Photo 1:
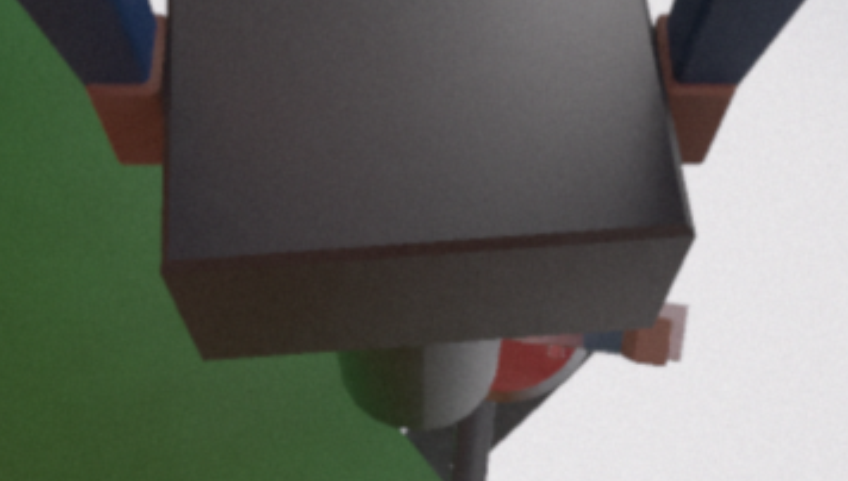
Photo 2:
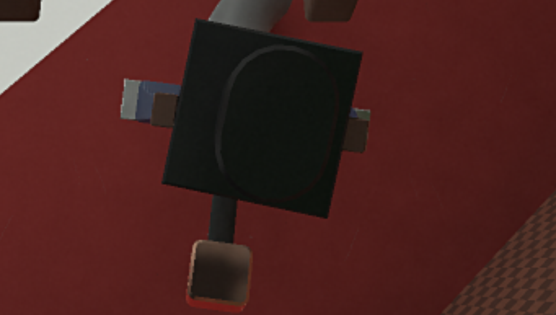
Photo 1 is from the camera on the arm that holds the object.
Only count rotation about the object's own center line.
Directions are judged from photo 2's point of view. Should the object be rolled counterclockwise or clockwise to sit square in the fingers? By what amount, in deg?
counterclockwise, 4 degrees
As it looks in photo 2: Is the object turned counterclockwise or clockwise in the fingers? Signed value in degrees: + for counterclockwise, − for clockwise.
-4
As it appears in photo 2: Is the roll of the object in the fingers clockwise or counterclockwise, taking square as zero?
clockwise
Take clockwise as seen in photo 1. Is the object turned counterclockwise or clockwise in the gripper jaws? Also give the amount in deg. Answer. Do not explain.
counterclockwise, 4 degrees
